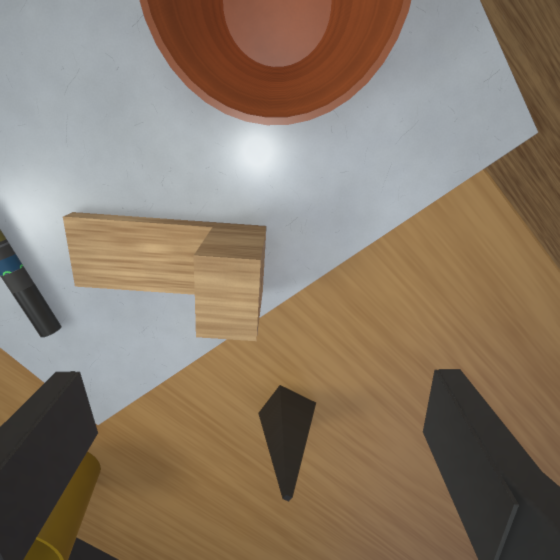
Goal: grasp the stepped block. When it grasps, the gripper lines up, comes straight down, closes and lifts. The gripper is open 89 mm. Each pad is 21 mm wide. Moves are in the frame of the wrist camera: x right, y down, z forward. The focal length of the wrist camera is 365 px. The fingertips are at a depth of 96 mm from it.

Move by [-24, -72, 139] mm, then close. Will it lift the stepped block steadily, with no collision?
No

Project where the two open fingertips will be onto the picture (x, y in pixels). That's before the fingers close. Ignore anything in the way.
[165, 218] and [303, 216]

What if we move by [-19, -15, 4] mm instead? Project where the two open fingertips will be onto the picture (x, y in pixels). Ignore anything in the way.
[30, 343] and [352, 341]

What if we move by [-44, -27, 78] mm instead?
[82, 292] and [268, 290]
